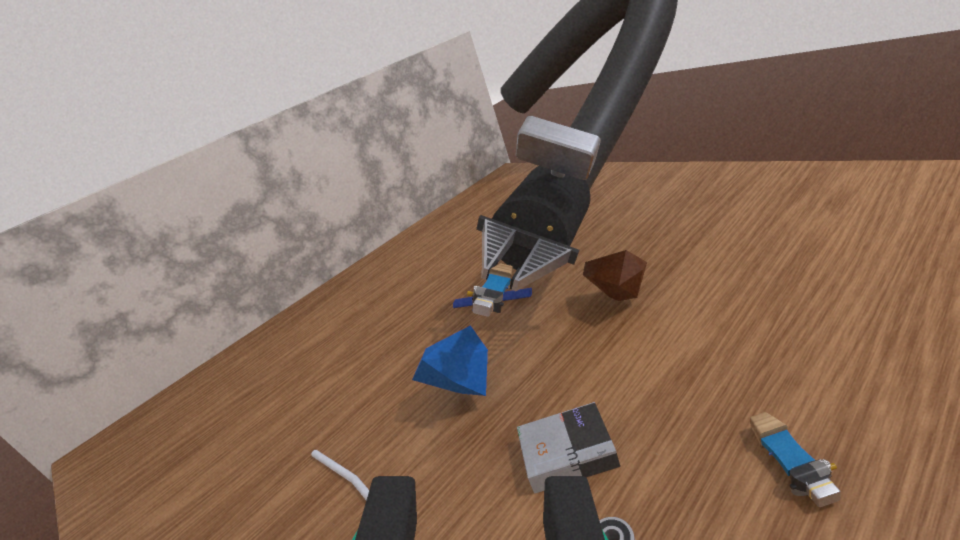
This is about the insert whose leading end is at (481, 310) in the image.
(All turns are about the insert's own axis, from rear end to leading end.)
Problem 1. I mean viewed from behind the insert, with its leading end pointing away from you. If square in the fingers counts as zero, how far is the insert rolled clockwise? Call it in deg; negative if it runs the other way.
7.6
